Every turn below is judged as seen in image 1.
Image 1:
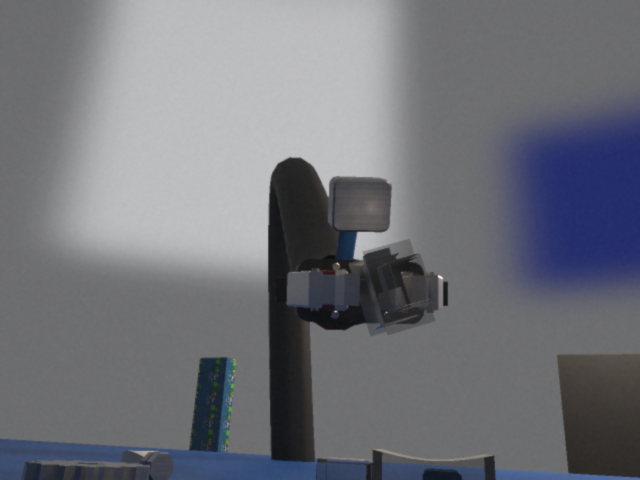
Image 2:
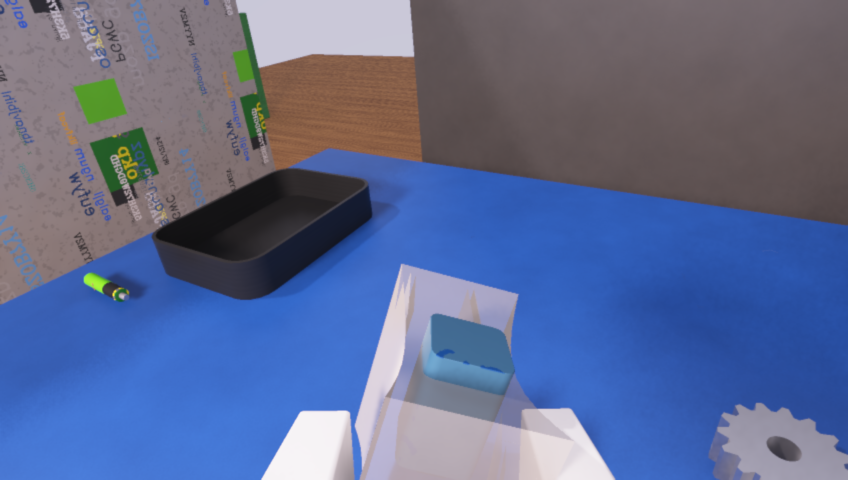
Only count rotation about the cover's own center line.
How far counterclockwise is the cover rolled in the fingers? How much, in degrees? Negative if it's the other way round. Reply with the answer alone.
17
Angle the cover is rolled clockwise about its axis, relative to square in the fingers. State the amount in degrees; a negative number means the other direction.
-17
